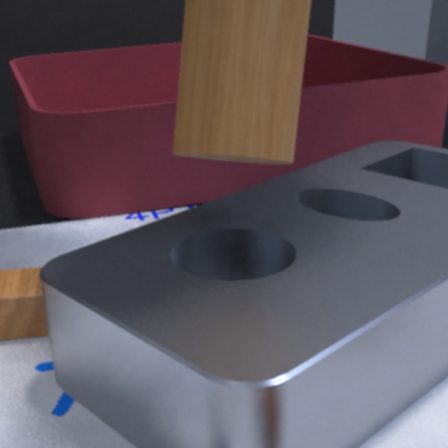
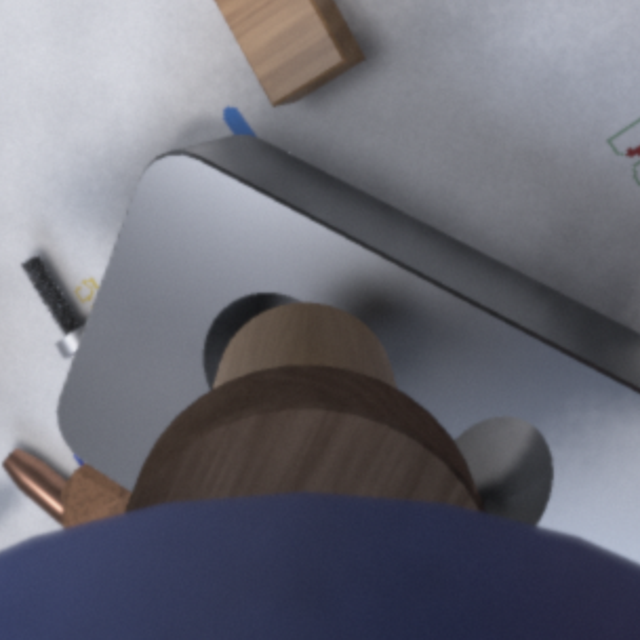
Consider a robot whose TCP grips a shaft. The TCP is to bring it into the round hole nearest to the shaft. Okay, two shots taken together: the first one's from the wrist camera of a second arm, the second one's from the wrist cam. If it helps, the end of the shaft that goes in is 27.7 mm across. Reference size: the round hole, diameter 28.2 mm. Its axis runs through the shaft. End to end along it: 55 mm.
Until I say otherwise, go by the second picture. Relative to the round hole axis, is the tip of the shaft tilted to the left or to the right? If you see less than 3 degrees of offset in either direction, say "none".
Left
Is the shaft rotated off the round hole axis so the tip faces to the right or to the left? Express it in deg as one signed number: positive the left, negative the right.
+20
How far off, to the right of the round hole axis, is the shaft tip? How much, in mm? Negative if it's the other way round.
+12.4
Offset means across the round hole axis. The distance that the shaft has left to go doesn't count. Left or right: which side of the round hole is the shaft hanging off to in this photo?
right
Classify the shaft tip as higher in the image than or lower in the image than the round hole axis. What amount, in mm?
Higher, 4.7 mm
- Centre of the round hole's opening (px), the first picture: (233, 252)
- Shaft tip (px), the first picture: (232, 158)
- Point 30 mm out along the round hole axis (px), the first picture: (232, 119)
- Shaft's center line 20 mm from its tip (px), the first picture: (241, 69)
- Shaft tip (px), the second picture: (305, 388)
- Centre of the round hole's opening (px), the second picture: (274, 368)
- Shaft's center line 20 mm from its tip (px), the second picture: (305, 441)
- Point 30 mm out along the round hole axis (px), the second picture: (199, 436)
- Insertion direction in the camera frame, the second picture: [0.34, -0.18, 0.92]
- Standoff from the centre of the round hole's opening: 17.8 mm
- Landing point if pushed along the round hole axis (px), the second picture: (340, 351)
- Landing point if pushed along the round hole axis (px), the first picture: (232, 230)
